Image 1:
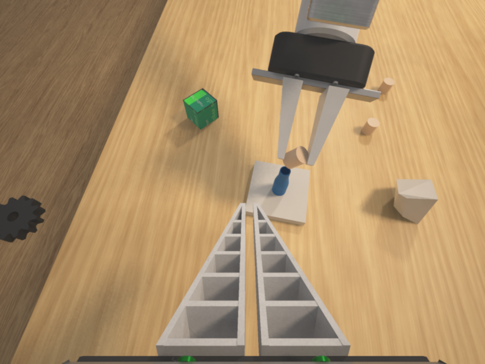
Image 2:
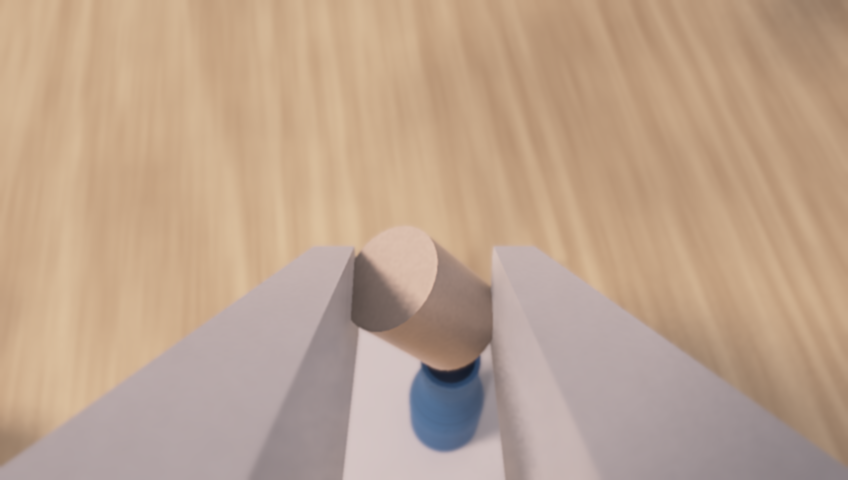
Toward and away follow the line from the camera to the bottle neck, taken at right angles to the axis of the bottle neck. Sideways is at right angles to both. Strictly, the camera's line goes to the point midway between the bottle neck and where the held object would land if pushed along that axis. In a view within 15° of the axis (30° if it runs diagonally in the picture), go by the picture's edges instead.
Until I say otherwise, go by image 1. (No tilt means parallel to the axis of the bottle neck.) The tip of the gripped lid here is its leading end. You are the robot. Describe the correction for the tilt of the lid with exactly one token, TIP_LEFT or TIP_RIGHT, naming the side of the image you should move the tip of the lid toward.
TIP_RIGHT
